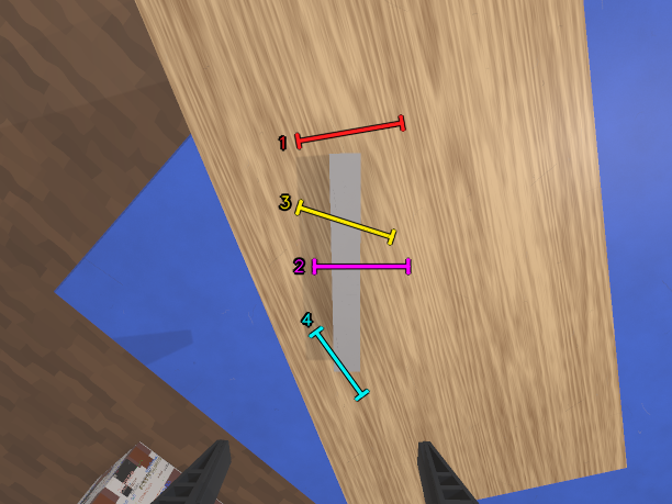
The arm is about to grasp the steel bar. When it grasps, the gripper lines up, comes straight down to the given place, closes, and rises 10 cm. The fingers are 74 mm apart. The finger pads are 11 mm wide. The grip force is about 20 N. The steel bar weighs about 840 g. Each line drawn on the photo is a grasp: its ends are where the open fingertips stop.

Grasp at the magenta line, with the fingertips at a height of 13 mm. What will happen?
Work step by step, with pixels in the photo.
Open fingertips: (314, 266) and (408, 266)
Way in: clear.
The fingers overlap it by 18 mm from their tips.
Width at the pads: 20 mm
Once gripped, the pads press on it head-on.
Weight: about 840 g
Center of mass: (346, 267), 1 mm horizontally from the middle of where it's gripped
The pads can hold that.
Answer: It's held firmly, and lifts cleanly.
